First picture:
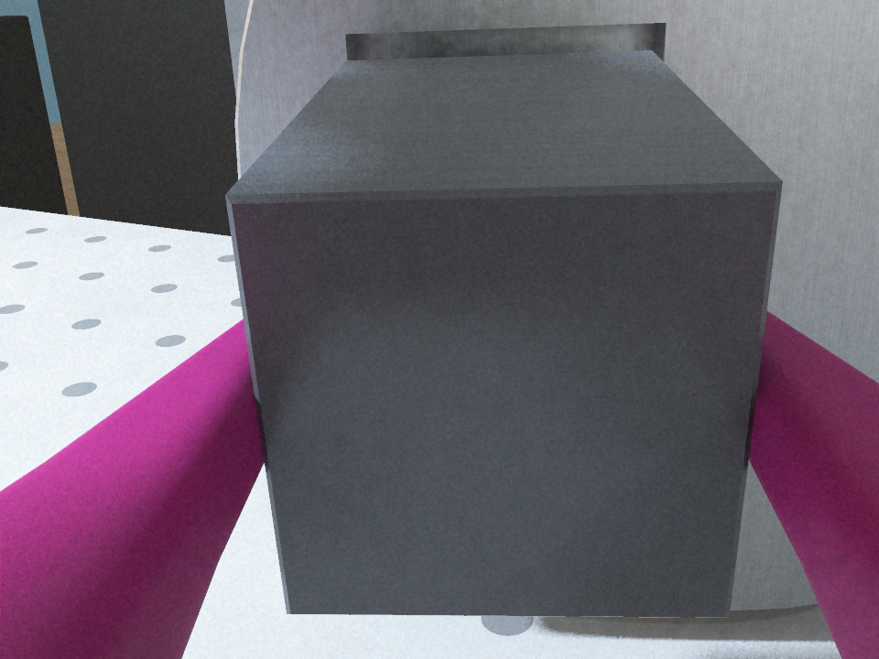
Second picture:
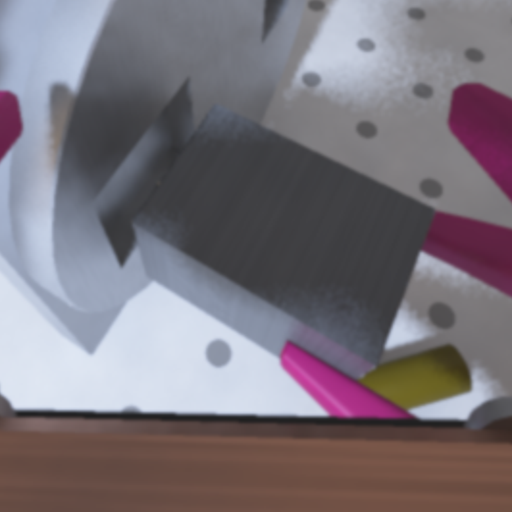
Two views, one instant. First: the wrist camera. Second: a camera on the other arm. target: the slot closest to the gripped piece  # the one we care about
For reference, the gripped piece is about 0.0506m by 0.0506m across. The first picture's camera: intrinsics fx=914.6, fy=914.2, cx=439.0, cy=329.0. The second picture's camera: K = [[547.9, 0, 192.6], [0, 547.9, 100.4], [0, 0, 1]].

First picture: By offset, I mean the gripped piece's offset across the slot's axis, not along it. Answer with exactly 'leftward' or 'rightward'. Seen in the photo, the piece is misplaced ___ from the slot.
leftward
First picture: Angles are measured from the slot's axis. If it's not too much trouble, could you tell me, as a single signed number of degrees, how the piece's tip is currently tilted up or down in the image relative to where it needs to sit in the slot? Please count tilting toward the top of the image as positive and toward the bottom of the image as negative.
+3°
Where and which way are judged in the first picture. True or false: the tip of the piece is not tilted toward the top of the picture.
False
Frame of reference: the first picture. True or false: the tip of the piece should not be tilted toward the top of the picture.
True
